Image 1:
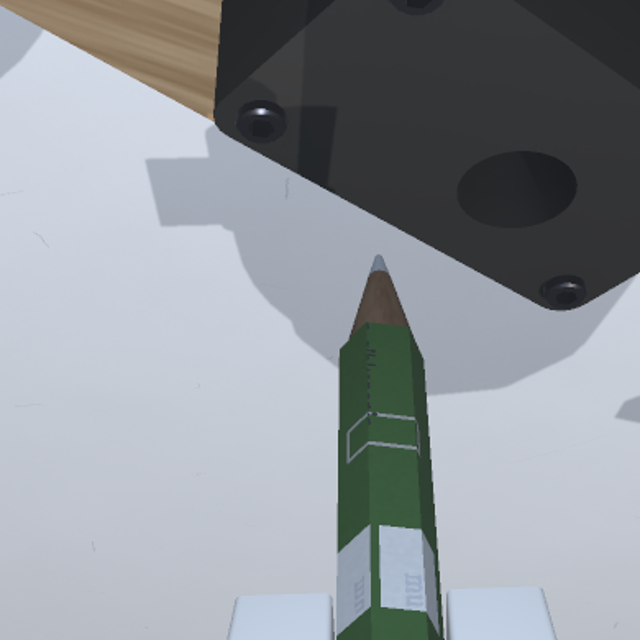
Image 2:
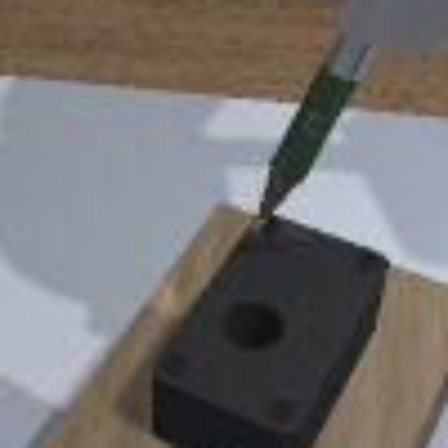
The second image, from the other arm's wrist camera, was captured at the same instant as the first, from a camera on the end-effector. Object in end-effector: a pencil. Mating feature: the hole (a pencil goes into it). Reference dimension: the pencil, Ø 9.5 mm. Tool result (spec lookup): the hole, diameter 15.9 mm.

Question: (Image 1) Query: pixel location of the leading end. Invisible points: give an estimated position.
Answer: (378, 257)

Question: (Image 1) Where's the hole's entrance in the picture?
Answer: (516, 190)

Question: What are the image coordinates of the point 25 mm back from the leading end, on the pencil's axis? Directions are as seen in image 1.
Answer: (382, 383)

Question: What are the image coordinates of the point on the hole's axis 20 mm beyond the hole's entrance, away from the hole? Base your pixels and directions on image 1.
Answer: (528, 316)

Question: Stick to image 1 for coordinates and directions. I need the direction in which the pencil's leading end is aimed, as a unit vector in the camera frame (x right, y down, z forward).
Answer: [-0.02, -0.55, 0.83]

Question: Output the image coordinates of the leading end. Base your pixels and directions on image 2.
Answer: (254, 230)

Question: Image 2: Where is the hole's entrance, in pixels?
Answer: (252, 325)

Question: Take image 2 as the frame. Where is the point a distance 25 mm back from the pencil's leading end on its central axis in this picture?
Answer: (295, 156)

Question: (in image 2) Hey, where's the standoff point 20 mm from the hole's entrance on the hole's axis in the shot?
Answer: (257, 270)

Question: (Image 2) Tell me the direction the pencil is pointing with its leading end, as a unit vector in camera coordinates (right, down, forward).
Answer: [-0.33, 0.72, 0.61]

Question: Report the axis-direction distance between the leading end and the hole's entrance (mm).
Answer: 14.5 mm

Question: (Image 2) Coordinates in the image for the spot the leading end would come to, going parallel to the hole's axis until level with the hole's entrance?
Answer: (251, 270)

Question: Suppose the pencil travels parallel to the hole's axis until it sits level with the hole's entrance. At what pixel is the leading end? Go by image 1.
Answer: (377, 167)

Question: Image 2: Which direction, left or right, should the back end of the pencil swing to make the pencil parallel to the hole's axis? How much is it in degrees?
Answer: left, 19°

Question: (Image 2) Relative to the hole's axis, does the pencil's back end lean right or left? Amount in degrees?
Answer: right, 19°

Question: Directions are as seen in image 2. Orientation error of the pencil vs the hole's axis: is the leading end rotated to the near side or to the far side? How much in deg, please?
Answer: near side, 7°

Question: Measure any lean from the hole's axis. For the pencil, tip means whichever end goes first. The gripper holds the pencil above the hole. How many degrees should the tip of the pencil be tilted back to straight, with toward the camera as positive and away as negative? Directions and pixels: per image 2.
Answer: -7°

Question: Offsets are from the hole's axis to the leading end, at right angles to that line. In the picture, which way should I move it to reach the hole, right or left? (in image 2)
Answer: right

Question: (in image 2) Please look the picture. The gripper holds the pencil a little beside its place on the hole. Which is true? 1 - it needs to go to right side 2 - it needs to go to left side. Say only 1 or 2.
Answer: 1

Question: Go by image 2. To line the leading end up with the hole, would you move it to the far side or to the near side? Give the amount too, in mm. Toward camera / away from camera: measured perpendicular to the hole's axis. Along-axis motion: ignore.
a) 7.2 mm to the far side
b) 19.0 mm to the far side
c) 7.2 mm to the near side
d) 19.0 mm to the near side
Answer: d

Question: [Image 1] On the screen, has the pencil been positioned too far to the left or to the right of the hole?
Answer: It has been positioned too far to the left.
